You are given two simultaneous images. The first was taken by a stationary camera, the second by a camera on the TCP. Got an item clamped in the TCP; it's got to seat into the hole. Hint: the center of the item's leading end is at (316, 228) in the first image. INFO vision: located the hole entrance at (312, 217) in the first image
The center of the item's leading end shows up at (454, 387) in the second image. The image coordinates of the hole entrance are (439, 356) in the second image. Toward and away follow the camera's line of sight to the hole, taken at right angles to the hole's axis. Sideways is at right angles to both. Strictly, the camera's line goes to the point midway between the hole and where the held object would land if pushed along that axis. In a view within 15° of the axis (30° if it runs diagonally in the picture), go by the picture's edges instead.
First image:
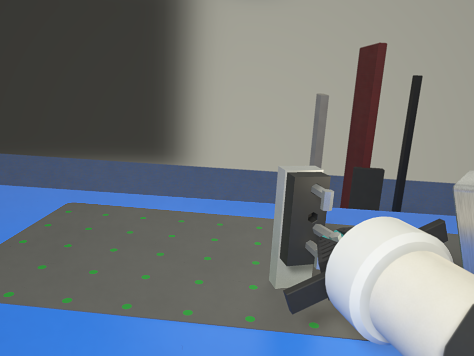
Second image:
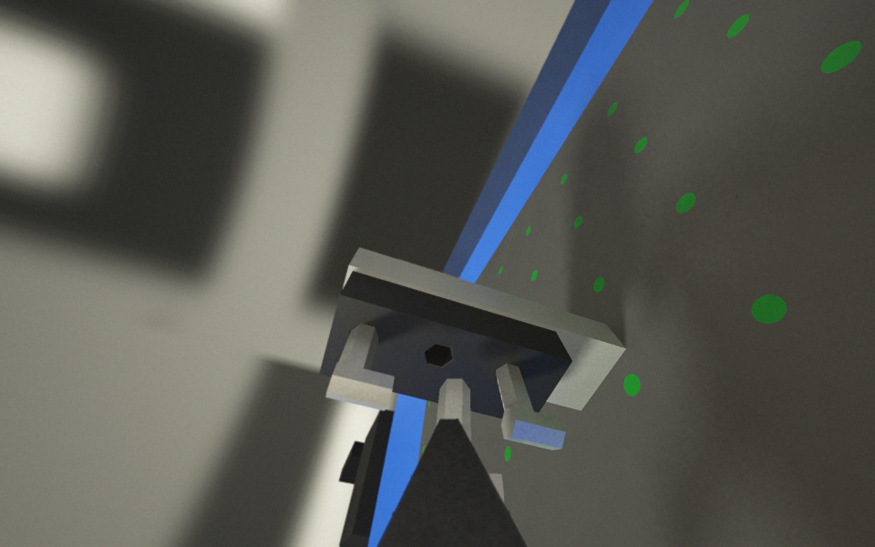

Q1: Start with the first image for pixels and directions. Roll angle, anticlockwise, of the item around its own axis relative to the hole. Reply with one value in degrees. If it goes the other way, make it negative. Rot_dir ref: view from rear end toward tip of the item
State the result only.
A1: 21
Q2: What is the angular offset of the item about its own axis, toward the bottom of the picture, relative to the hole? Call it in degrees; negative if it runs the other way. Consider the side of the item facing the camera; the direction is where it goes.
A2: 21
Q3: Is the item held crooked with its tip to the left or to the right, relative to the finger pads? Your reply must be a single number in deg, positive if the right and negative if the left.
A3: -1
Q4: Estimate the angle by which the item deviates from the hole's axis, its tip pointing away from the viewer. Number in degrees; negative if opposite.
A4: 3
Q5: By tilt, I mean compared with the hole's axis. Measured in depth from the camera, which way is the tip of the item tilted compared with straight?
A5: Away from the camera
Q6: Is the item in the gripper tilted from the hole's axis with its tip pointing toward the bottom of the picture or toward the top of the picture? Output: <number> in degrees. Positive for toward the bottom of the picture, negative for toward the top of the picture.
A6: 4
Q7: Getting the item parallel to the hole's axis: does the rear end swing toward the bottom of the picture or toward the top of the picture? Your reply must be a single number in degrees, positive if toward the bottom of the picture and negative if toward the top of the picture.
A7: 4
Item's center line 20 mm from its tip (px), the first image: (329, 236)
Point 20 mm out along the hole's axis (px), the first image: (324, 226)
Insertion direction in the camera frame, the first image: [-0.27, -0.25, 0.93]
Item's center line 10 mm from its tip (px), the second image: (453, 415)
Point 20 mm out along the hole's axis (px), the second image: (439, 407)
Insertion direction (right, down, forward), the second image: [-0.02, -0.41, 0.91]
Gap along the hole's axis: 0.0106 m
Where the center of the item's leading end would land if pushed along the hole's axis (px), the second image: (453, 362)
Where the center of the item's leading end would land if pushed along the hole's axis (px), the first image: (311, 223)
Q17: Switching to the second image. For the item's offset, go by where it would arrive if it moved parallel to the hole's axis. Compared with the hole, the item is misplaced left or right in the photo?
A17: Right
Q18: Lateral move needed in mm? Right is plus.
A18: -4.5 mm
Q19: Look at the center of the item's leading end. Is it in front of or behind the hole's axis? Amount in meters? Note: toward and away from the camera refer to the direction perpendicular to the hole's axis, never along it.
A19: 0.0030 m behind
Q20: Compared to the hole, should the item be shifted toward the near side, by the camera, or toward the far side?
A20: Toward the near side, 3.0 mm.
